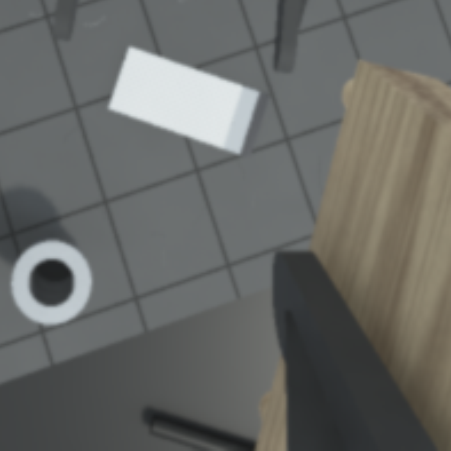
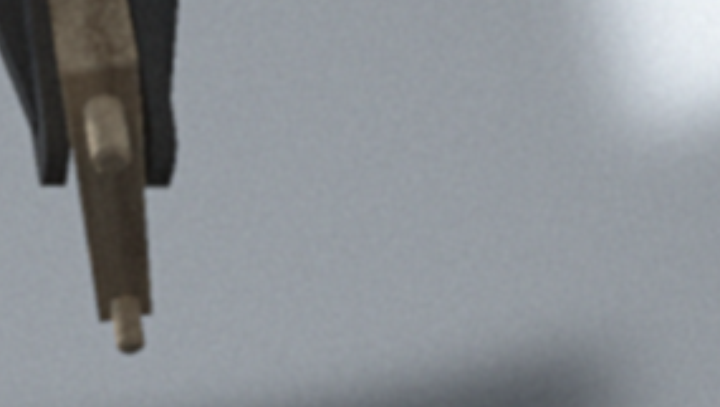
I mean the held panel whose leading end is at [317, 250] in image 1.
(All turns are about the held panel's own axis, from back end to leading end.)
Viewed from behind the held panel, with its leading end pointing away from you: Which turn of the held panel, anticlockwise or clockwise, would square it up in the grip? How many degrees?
14° anticlockwise

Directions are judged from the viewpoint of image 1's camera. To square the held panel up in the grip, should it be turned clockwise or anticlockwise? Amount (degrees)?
14° anticlockwise

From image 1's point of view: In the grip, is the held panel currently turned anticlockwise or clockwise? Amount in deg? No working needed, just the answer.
14° clockwise

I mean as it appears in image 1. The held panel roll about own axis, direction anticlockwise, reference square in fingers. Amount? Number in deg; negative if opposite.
-14
